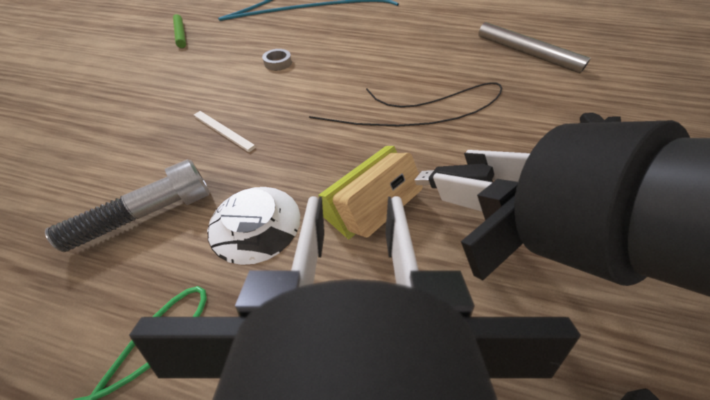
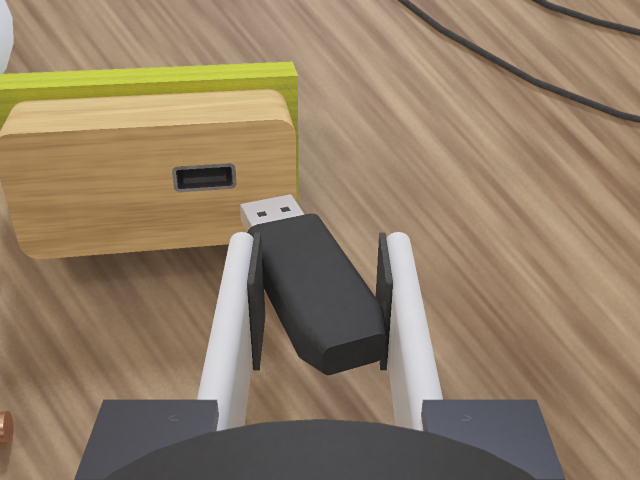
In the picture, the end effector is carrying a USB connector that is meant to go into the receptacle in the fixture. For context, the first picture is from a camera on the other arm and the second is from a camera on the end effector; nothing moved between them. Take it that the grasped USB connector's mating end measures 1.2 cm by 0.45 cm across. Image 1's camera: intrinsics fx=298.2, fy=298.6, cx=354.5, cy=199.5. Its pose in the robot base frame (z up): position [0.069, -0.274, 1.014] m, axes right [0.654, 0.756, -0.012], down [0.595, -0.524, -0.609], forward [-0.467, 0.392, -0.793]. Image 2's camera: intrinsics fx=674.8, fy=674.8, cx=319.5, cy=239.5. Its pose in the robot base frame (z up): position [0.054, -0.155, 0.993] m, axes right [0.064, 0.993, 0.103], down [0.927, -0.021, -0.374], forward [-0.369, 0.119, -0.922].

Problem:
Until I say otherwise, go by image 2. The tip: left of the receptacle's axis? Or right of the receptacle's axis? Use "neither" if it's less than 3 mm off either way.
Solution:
right

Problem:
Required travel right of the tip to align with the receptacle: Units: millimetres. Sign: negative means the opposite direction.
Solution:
-12.8

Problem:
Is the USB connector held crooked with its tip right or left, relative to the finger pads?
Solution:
left

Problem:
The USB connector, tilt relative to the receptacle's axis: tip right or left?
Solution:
left

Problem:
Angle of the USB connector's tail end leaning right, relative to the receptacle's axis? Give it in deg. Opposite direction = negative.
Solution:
+12

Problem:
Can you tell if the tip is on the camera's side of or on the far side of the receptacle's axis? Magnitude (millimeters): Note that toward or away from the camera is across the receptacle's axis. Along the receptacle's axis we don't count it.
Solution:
5.0 mm to the far side

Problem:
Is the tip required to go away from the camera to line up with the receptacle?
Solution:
no

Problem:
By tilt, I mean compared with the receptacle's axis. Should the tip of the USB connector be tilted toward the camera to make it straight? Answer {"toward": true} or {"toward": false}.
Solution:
{"toward": false}

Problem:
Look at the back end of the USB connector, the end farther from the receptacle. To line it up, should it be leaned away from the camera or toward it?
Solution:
Toward it

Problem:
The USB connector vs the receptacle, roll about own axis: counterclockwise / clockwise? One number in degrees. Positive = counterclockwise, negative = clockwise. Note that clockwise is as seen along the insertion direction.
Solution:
+1
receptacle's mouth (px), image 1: (397, 181)
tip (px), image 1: (419, 177)
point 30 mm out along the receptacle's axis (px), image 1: (430, 185)
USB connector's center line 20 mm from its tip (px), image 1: (445, 177)
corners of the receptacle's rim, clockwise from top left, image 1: (390, 183), (402, 174), (404, 180), (393, 189)
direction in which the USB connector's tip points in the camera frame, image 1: [-0.72, -0.02, 0.70]
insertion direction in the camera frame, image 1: [-0.57, -0.12, 0.81]
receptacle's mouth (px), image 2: (204, 177)
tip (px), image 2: (266, 207)
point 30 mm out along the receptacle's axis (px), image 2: (208, 253)
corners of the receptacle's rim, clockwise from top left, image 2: (175, 169), (231, 166), (232, 185), (177, 189)
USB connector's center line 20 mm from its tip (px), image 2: (296, 257)
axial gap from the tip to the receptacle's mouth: 7.5 mm
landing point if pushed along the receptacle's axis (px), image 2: (262, 190)
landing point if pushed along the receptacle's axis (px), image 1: (411, 177)
